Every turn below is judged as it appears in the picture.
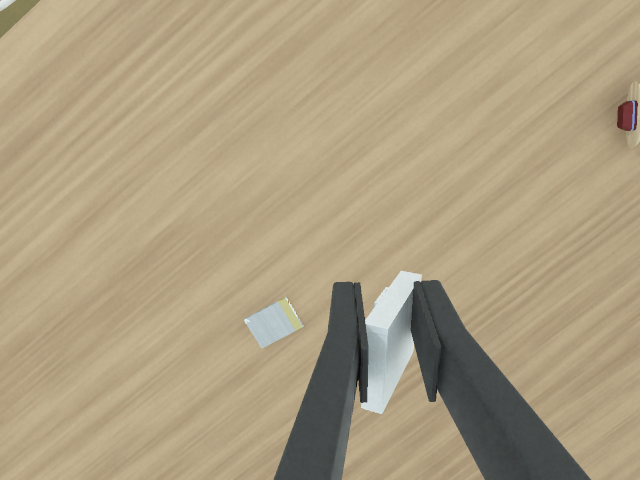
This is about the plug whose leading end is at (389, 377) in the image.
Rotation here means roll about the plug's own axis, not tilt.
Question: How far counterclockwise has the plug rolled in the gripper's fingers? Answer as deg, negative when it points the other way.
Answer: -24

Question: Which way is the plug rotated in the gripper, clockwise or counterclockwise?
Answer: Clockwise
